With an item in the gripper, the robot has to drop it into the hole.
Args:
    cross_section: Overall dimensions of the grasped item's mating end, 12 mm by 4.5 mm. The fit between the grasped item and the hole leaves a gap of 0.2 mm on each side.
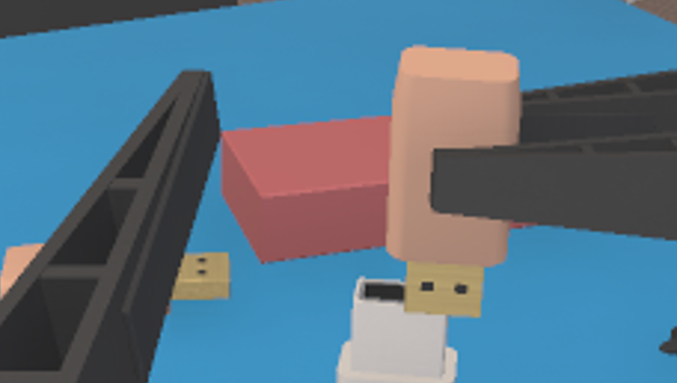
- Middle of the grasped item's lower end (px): (442, 306)
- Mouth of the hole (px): (402, 293)
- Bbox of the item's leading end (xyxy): [404, 295, 480, 318]
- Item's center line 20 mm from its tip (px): (449, 204)
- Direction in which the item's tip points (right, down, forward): [-0.08, 0.85, 0.52]
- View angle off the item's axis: 51°
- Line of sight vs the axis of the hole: 60°

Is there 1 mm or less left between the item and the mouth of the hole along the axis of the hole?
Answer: Yes
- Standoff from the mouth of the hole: 1 mm
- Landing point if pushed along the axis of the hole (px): (442, 311)

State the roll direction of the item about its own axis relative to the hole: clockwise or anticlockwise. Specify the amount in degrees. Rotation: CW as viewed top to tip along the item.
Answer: Anticlockwise, 1°

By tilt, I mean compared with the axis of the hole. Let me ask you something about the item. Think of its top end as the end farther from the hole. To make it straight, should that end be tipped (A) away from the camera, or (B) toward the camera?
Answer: A

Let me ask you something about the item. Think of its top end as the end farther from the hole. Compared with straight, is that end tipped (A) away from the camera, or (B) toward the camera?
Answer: B

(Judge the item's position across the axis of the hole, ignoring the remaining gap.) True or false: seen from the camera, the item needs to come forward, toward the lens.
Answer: False

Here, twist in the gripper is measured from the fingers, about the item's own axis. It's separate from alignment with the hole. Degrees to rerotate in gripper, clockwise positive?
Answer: -13°

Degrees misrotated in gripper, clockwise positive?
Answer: +13°
